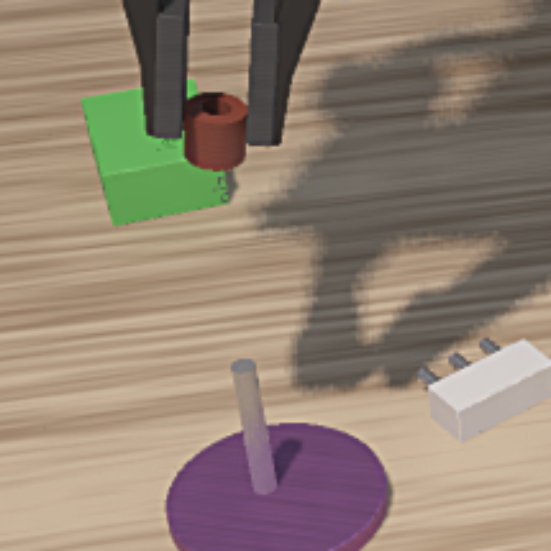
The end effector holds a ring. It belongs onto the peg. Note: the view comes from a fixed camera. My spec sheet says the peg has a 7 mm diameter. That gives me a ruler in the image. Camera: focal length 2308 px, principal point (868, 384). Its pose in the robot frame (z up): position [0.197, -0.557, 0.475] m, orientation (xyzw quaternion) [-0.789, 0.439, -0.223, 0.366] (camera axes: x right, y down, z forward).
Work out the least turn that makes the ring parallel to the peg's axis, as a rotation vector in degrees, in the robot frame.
[-7, -7, 0]
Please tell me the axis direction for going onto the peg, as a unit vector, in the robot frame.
[0.00, 0.00, -1.00]
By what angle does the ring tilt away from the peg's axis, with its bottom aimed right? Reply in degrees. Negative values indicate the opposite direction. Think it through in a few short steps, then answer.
Bottom at (214, 155)
10 mm back along its center line: (215, 124)
If it were straight, that would be at (208, 124)
The difference has a component of 6.6 px right
At about 3.82 px/mm, that's 6.6 / 3.82 = 1.7 mm
Its top leans asin(1.7 / 10) = 10° that way, so its bottom points left
Answer: -10
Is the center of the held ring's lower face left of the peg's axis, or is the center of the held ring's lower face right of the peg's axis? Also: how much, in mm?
Right, 2.5 mm
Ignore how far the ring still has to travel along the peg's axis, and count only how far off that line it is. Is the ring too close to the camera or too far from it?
Too far
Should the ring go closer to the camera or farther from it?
Closer
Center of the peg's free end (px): (243, 365)
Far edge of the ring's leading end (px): (211, 139)
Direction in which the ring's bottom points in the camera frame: [-0.20, 0.79, 0.59]
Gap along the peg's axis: 66.0 mm
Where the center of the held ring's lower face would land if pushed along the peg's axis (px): (248, 344)
